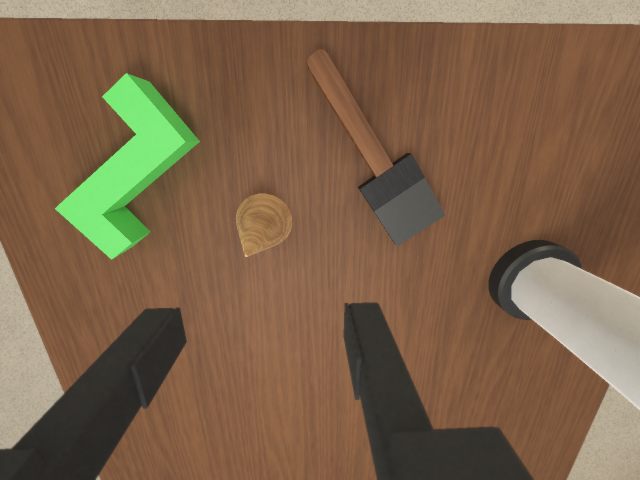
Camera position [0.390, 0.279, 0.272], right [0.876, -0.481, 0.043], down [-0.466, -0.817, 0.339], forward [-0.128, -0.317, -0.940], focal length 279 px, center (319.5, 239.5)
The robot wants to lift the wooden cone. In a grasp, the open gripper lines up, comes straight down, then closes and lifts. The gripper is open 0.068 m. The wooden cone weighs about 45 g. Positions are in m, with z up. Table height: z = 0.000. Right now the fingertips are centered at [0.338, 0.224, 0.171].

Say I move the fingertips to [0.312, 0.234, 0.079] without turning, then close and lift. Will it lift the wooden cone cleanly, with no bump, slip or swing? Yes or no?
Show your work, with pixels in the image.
Open fingertips: [198, 252] and [292, 250]
Their height above the table: 0.079 m
Way in: clear.
The fingers overlap it by 0.009 m from their tips.
Width at the pads: 0.006 m
Once gripped, the pads press on it about 15° from head-on.
Weight: about 45 g
Center of mass: [260, 228], 0.000 m horizontally from the middle of where it's gripped
The pads can hold that.
Answer: Yes

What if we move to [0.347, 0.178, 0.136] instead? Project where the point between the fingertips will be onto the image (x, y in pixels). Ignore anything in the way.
[329, 336]

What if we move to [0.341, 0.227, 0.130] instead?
[277, 271]

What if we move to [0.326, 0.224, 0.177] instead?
[238, 343]

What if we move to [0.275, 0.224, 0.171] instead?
[147, 381]

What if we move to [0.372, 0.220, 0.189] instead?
[344, 321]

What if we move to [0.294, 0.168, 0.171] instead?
[250, 438]

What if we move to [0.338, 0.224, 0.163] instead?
[267, 312]
